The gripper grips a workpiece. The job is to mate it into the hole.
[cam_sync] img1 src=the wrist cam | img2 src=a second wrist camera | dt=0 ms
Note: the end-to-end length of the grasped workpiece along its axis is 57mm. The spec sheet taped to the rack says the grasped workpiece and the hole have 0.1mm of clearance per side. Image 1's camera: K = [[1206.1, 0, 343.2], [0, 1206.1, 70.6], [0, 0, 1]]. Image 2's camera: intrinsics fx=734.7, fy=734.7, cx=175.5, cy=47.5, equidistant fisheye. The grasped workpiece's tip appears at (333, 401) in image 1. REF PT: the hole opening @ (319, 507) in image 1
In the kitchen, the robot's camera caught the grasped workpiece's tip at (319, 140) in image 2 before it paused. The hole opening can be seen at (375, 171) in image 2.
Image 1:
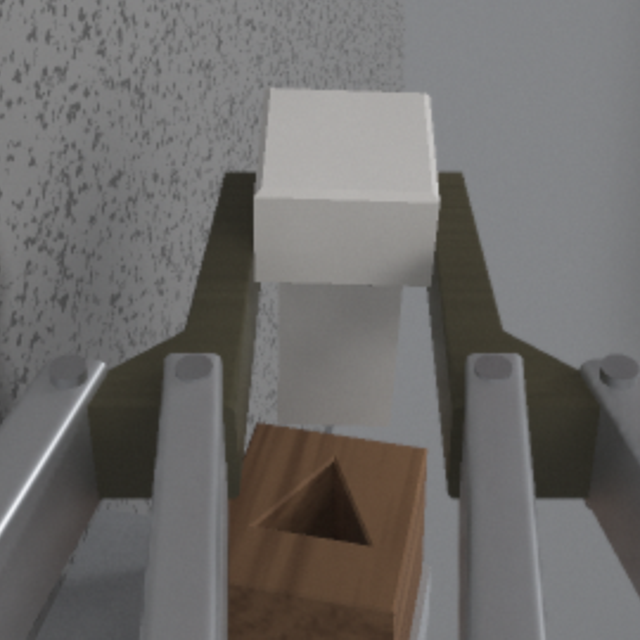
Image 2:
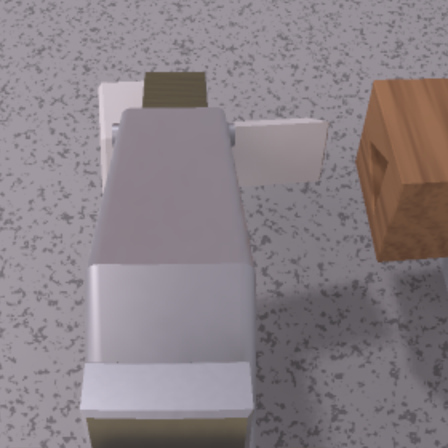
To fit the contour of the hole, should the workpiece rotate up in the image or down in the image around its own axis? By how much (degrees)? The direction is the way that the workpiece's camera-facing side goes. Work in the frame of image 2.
Down, 12°
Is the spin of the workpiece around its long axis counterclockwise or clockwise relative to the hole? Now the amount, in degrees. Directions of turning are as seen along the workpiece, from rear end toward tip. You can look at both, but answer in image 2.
Counterclockwise, 12°
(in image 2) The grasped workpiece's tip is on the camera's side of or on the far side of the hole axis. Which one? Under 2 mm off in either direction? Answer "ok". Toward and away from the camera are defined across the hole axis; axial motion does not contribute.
Far side
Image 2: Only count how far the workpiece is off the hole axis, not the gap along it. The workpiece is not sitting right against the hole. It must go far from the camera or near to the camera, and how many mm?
Near to the camera, by 7.6 mm.
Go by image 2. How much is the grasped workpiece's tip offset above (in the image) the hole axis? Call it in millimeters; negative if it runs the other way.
8.7
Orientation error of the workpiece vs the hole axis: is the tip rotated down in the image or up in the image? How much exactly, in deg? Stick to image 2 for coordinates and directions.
Up, 2°
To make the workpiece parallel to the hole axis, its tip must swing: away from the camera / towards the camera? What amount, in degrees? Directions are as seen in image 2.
Towards, 7°
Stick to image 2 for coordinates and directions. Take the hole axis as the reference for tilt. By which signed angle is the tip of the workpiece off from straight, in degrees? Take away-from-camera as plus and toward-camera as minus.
+7°
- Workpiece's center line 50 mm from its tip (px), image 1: (345, 175)
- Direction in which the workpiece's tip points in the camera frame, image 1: [-0.04, 0.82, 0.57]
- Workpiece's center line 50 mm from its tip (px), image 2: (129, 150)
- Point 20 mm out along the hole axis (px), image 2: (299, 174)
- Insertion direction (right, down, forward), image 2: [1.00, -0.01, -0.01]
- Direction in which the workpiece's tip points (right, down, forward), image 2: [0.99, -0.03, 0.12]
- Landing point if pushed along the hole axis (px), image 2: (367, 138)
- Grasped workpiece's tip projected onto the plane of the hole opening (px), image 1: (334, 457)
